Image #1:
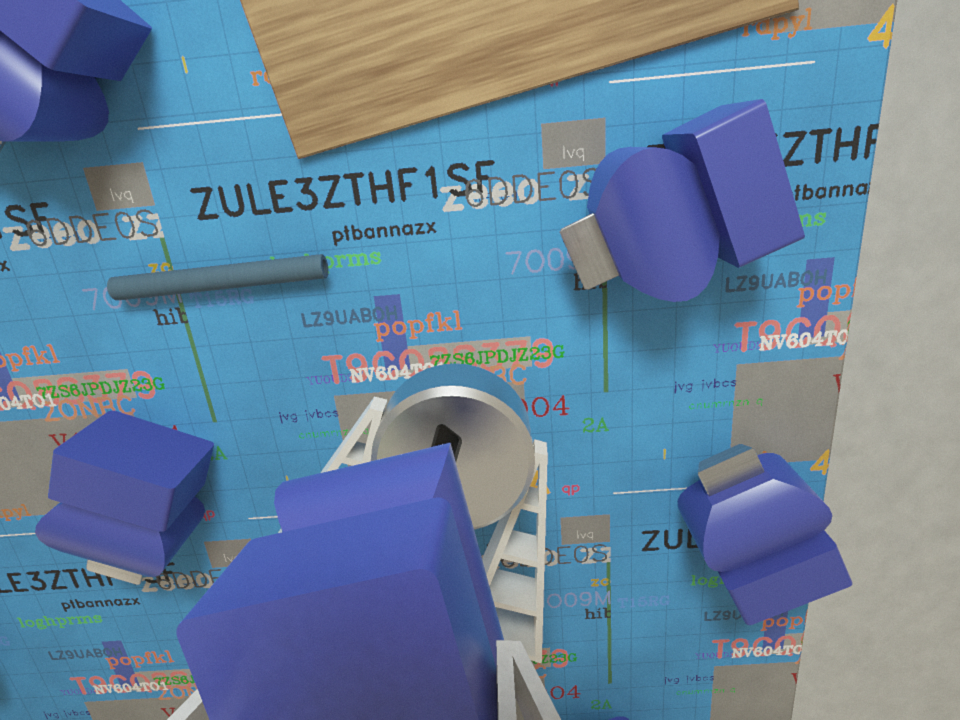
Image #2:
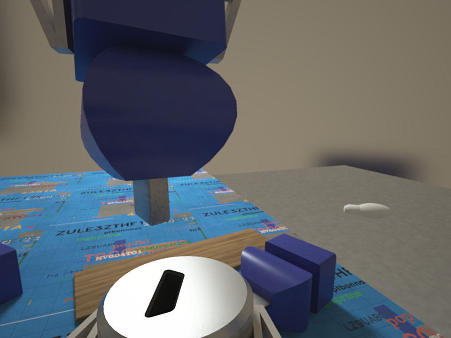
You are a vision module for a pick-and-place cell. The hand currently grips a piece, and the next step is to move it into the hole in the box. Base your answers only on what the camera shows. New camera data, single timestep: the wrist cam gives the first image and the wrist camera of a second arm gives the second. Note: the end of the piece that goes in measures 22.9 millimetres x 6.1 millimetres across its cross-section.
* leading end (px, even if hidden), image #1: (418,513)
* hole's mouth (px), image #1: (440,464)
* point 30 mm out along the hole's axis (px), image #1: (431,528)
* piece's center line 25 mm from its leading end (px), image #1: (401,569)
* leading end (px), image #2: (152,217)
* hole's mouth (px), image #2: (167,290)
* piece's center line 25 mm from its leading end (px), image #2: (146,134)
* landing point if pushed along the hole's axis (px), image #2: (155,291)
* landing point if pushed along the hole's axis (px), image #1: (427,463)

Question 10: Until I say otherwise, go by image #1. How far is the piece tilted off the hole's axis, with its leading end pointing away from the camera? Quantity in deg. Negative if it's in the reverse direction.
8

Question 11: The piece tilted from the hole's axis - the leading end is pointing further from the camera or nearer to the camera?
further

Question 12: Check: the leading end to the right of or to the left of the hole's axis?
left

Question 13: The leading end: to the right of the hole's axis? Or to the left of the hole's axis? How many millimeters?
3.8 mm left

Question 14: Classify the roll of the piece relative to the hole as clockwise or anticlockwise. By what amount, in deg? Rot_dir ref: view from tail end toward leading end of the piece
30° anticlockwise

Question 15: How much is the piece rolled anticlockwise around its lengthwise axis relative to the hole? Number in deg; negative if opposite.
30
